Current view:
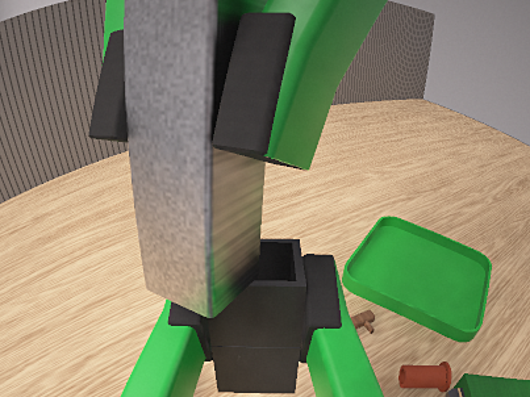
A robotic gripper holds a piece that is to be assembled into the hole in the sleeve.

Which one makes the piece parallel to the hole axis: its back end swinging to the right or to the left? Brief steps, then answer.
Leading end at [202, 281]
50 mm back along its center line: [199, 54]
If it were straight, that would be at [184, 55]
The difference has a component of 15.9 px to the right
At about 5.56 px/mm, that's 15.9 / 5.56 = 2.9 mm
Its back end leans asin(2.9 / 50) = 3° that way, so its leading end points to the left
Final answer: Left

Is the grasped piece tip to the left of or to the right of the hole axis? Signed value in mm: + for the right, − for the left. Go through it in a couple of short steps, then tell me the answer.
Leading end at [202, 281], hole at [256, 259]
Gap along the axis ≈ 3.1 mm
Pushed straight in, it lands at [204, 291]
Its miss has a component of 54.2 px to the left
Scale that way ≈ 3.88 px/mm
Offset = 54.2 / 3.88 = 14.0 mm
Final answer: -14.0

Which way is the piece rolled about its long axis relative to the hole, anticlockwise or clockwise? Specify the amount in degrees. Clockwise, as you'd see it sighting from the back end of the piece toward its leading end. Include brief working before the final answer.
Across its leading end, its midline runs from [171, 268] to [238, 295]
Matched to the hole, that would run from [162, 278] to [244, 283]
So it's rolled about 28° clockwise
Final answer: Clockwise, 28°

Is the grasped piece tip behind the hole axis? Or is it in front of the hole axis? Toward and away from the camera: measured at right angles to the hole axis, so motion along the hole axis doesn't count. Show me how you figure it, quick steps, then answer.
Leading end at [202, 281], hole at [256, 259]
Gap along the axis ≈ 3.1 mm
Pushed straight in, it lands at [204, 291]
Its miss has a component of 29.1 px toward the viewer
Scale that way ≈ 2.11 px/mm
Offset = 29.1 / 2.11 = 13.8 mm
Final answer: In front

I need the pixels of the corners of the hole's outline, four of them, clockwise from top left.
[223, 241], [292, 242], [296, 281], [214, 280]

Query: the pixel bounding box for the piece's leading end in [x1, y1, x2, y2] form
[143, 251, 260, 319]

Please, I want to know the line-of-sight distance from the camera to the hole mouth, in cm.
9.6 cm

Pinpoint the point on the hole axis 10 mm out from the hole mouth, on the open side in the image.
[256, 226]

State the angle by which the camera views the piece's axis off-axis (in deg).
55°
